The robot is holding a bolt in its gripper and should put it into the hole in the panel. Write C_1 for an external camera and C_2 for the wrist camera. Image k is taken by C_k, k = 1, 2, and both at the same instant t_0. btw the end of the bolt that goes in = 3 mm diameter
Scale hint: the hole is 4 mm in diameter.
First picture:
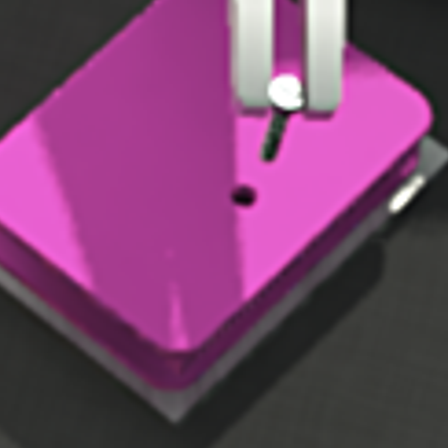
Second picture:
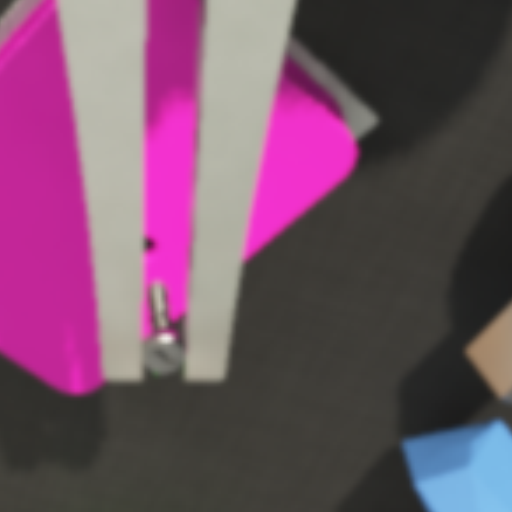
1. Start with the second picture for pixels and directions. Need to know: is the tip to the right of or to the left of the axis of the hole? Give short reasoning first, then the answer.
Tip at (156, 290), hole at (143, 248)
Gap along the axis ≈ 11.5 mm
Pushed straight in, it lands at (157, 247)
Its miss has a component of 14.4 px to the right
Scale that way ≈ 6.76 px/mm
Offset = 14.4 / 6.76 = 2.1 mm
Answer: right
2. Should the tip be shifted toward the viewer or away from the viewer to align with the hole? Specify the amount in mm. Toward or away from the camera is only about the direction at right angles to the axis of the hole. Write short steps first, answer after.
The second picture: tip at (156, 290), hole at (143, 248)
The first picture: tip at (267, 156), hole at (244, 196)
Let g be the gap along the axis, d the offset away from the second picture's camera, and s the offset to the right in the second picture
s ≈ 2.1 mm
In the second picture it looks 5.8 mm out along the axis: 0.52 g + 0.85 d - 0.01 s = 5.8
In the first picture it looks 6.8 mm out along the axis: 0.54 g - 0.82 d + 0.17 s = 6.8
Solving: g = 11.6 mm, d = -0.2 mm
Answer: 0.2 mm away
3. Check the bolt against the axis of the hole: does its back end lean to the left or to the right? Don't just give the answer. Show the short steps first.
Tip at (156, 290)
10 mm back along its center line: (161, 328)
If it were straight, that would be at (156, 331)
The difference has a component of 5.0 px to the right
At about 7.57 px/mm, that's 5.0 / 7.57 = 0.7 mm
Its back end leans asin(0.7 / 10) = 4° that way, so its tip points to the left
Answer: right
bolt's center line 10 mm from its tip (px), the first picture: (279, 118)
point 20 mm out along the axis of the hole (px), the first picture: (260, 127)
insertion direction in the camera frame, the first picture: [0.03, 0.53, 0.85]
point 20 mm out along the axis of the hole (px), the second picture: (140, 325)
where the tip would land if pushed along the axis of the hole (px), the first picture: (258, 196)
